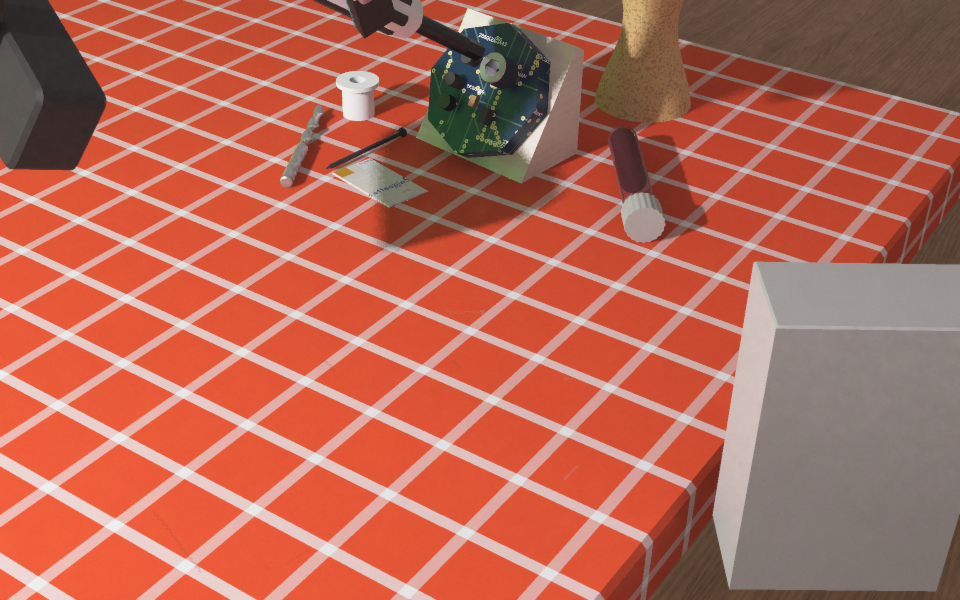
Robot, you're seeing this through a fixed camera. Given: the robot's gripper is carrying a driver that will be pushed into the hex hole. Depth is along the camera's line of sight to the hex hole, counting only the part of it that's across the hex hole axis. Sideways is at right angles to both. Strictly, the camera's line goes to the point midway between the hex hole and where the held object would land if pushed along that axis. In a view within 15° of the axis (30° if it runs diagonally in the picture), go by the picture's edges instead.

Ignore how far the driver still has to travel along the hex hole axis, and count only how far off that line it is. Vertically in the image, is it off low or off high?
High
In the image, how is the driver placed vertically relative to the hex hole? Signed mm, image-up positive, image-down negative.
+3.2 mm
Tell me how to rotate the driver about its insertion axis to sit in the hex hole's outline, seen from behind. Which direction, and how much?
Counterclockwise, 23 degrees
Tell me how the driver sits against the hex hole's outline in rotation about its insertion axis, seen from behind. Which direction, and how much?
Clockwise, 23 degrees
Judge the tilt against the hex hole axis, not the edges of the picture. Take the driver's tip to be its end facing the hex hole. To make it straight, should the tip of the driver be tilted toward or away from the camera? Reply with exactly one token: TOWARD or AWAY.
AWAY
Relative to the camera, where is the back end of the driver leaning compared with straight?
Away from the camera
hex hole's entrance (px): [492, 67]
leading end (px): [479, 52]
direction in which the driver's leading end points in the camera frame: [0.66, 0.18, 0.73]
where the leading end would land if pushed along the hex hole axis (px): [494, 60]
